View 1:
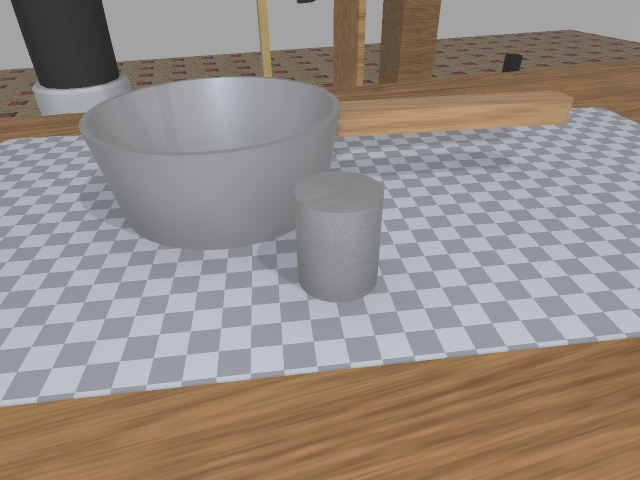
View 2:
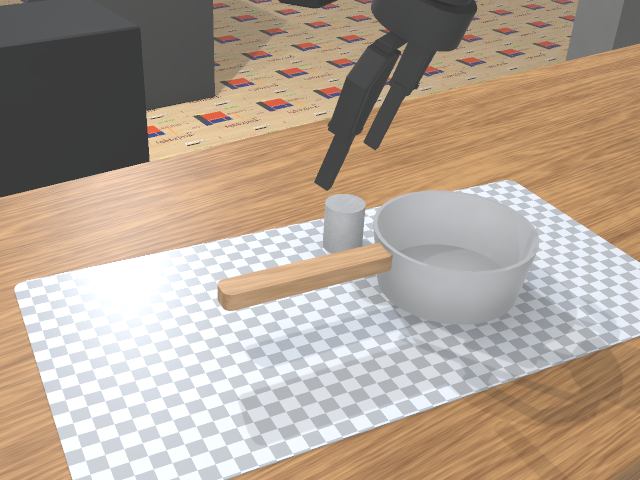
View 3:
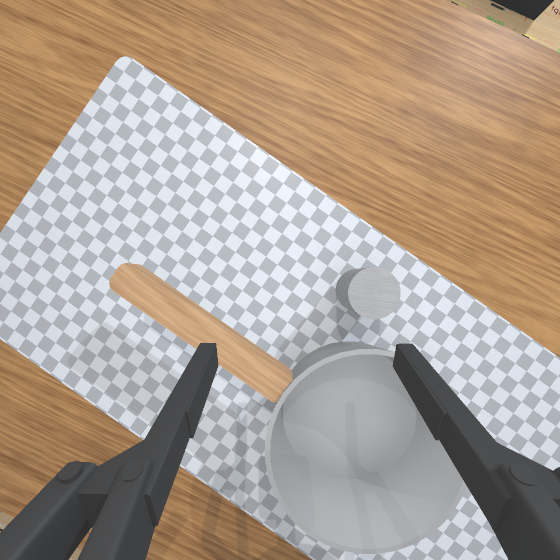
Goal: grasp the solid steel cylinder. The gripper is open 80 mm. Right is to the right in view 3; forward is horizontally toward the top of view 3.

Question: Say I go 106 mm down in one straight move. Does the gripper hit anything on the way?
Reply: Yes.
